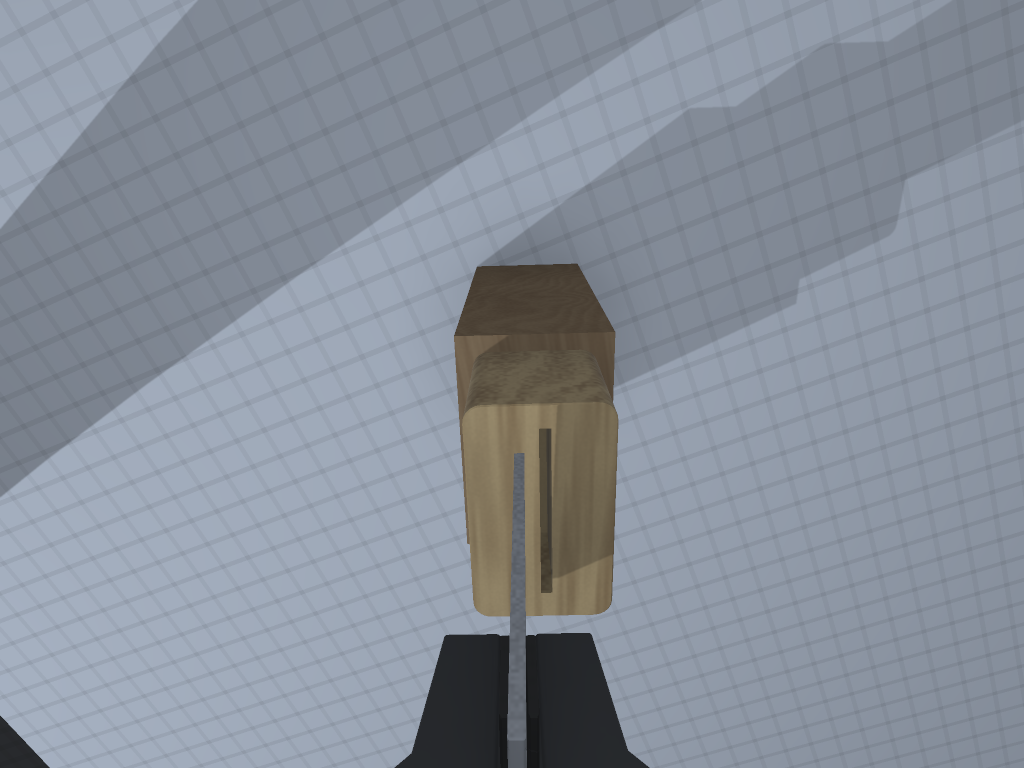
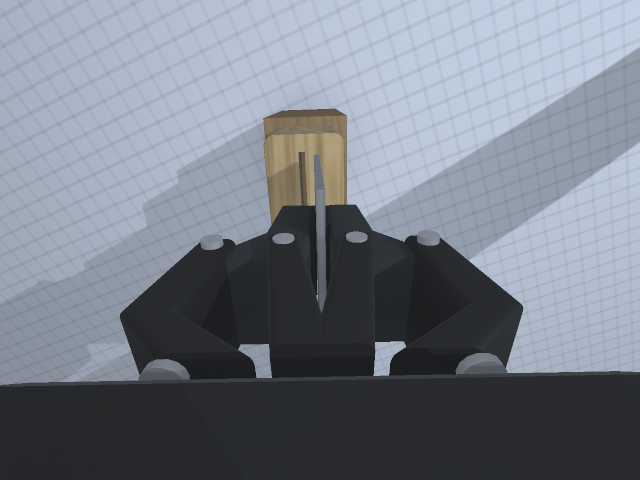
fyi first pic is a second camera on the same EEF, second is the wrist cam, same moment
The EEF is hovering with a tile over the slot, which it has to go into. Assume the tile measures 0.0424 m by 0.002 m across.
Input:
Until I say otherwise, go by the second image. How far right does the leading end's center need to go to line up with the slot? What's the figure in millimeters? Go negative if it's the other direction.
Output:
-5.8
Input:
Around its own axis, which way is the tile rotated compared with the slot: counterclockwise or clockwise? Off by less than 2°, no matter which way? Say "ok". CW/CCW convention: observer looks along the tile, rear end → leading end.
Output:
ok
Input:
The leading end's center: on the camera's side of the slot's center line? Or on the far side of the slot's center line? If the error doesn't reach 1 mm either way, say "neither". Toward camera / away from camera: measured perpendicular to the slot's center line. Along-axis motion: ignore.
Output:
neither
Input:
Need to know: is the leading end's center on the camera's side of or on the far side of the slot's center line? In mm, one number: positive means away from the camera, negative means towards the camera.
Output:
-0.8
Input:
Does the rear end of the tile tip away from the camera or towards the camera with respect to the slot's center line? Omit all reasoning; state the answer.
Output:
towards
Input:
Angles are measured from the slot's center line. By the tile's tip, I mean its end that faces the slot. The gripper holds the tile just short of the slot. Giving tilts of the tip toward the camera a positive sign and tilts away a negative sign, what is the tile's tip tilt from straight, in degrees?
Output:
-2°
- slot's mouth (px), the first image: [546, 515]
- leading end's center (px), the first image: [520, 540]
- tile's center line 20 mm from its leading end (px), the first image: [520, 608]
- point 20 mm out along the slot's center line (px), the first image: [550, 571]
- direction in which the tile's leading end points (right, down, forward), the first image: [0.02, -0.39, 0.92]
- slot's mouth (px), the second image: [304, 201]
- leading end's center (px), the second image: [317, 206]
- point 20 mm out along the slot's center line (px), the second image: [302, 216]
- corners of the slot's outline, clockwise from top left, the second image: [298, 151], [304, 151], [309, 245], [303, 245]
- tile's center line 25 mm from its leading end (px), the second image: [318, 225]
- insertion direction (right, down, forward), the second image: [-0.01, -0.40, 0.92]
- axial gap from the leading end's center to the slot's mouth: 8.9 mm
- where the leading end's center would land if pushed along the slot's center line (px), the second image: [317, 200]
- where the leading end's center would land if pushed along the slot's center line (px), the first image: [520, 516]
